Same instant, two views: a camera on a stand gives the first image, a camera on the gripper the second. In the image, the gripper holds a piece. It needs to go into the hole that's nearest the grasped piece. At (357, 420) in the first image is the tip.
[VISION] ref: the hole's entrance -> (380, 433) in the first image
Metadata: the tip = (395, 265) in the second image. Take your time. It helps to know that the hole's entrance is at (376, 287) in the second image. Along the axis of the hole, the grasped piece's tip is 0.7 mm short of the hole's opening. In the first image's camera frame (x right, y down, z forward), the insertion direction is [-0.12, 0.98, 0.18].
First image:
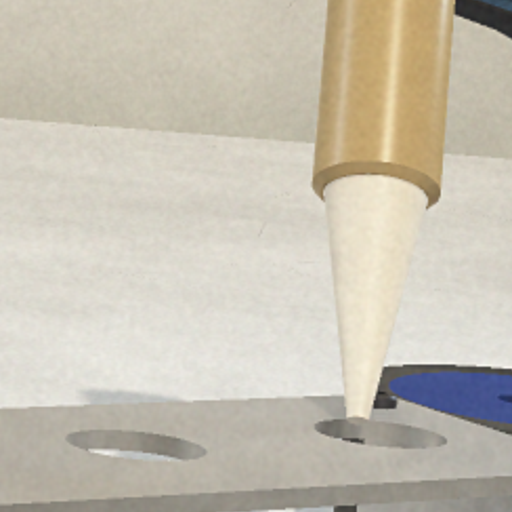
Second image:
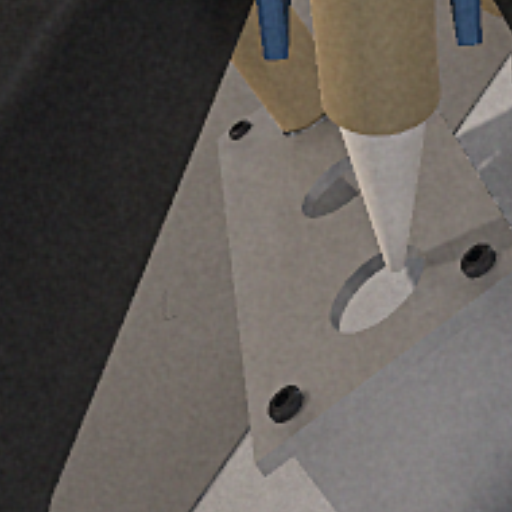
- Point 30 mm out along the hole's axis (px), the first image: (411, 162)
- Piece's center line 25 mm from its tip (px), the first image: (374, 213)
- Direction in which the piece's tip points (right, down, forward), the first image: [-0.06, 0.92, -0.38]
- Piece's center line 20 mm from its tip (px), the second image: (385, 146)
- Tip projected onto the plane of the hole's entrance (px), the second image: (398, 269)
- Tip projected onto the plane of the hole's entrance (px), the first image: (356, 426)

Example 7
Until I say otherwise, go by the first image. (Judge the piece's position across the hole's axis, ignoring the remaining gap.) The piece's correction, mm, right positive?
2.6 mm

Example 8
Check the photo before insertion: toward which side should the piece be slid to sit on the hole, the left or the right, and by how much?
The right, 2.6 mm

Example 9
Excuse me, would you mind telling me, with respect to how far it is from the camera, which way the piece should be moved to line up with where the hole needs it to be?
Nearer the camera

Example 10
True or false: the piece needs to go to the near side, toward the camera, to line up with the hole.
True

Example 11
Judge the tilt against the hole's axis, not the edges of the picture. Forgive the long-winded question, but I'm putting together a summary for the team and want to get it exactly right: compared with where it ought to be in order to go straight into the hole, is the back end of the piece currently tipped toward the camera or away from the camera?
Away

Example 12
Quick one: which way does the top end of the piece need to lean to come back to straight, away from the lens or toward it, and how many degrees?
Toward the lens, 32°

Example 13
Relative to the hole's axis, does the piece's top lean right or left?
Left
